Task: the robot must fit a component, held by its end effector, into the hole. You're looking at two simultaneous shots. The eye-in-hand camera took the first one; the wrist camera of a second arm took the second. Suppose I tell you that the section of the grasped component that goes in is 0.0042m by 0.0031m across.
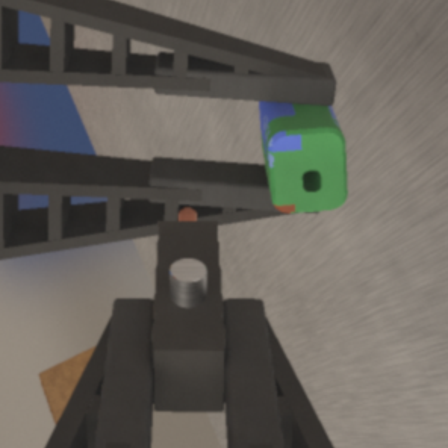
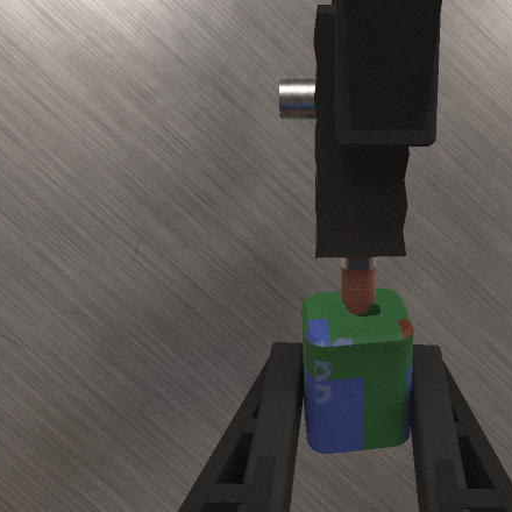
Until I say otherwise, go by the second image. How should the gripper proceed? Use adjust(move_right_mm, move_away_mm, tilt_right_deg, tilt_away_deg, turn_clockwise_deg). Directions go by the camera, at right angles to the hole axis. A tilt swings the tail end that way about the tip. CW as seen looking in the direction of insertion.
adjust(1.3, 24.0, 0, 0, -5)

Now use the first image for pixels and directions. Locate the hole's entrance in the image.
x=311, y=181

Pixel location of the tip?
x=187, y=214

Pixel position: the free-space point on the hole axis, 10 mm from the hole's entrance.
x=320, y=210

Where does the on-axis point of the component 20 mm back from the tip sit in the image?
x=188, y=290

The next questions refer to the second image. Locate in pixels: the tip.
x=357, y=309

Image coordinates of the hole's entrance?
x=366, y=309

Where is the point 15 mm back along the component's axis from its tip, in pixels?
x=358, y=199

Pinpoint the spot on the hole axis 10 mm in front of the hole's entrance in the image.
x=367, y=256

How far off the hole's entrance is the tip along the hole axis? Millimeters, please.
16.0 mm

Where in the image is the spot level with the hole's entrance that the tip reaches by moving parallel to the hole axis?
x=357, y=416

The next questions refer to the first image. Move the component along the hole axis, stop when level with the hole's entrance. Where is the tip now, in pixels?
x=187, y=167
